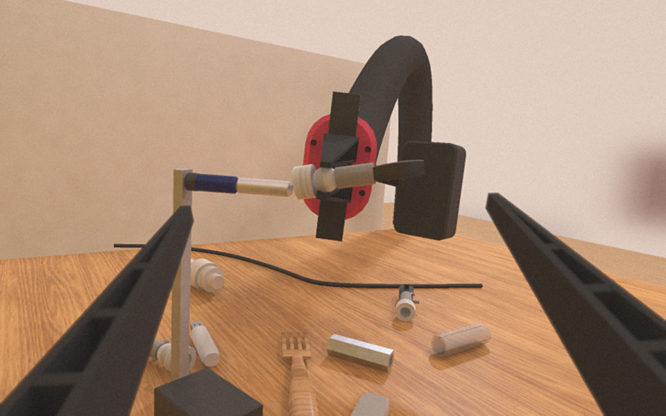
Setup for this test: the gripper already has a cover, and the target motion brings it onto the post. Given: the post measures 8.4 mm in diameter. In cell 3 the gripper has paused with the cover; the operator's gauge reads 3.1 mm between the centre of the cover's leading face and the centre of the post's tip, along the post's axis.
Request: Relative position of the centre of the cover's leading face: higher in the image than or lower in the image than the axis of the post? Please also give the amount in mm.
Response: higher, 3.4 mm
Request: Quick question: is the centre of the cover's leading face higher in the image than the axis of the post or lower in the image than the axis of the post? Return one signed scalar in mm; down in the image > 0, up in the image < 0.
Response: -3.4
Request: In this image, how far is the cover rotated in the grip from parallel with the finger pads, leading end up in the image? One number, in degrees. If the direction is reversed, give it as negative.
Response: -15
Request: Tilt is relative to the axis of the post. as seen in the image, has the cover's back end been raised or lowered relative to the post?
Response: it's been raised.
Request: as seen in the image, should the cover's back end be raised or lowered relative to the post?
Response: it should be lowered.
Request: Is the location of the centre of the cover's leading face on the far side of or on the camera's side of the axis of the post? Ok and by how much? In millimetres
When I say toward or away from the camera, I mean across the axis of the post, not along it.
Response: Hard to tell from this view: probably between 16.0 mm to the camera's side and 3.0 mm to the camera's side. I'd look again from closer, or from another side.
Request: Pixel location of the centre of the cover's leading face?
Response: (296, 183)
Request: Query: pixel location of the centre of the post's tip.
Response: (292, 189)
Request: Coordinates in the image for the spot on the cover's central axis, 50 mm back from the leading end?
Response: (394, 170)
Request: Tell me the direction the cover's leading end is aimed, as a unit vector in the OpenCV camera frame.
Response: [-0.97, 0.11, 0.19]
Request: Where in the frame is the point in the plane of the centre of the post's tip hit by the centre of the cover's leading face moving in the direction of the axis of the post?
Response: (290, 182)
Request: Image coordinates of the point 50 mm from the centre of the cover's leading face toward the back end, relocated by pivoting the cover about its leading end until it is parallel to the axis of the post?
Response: (394, 190)
